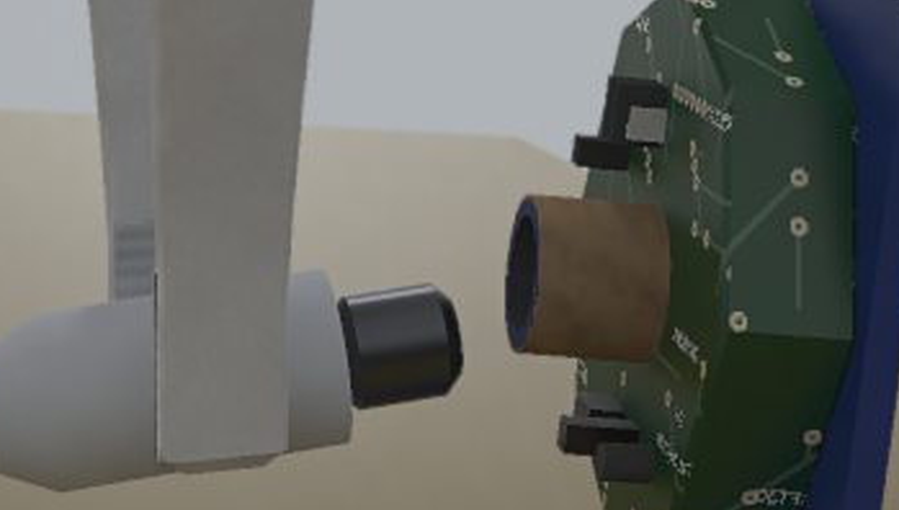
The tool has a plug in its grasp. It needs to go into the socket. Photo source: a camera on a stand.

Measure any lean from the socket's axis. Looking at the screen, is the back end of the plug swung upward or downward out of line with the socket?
downward
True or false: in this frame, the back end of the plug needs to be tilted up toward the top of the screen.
True
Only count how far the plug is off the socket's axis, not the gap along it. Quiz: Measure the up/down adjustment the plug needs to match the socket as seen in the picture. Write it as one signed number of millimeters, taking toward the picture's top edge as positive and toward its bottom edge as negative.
+7.7 mm
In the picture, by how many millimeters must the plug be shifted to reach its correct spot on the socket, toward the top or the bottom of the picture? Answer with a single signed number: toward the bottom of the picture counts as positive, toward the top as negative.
-7.7 mm
